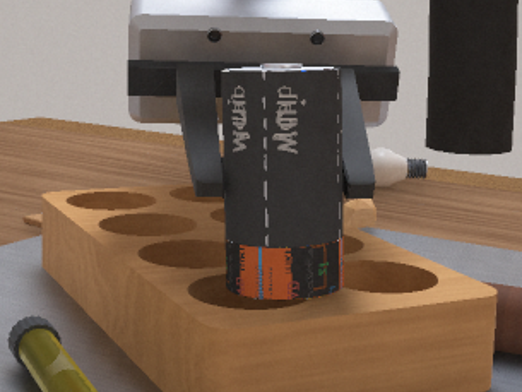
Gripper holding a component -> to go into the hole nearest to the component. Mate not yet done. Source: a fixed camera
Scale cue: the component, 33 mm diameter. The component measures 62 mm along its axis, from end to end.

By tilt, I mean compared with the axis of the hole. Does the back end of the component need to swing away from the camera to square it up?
No

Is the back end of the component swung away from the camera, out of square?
Yes

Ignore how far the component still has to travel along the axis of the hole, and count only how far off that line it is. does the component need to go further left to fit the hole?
yes

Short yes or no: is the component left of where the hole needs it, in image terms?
No

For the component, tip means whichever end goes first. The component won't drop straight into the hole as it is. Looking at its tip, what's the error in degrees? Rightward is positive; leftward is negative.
+3°
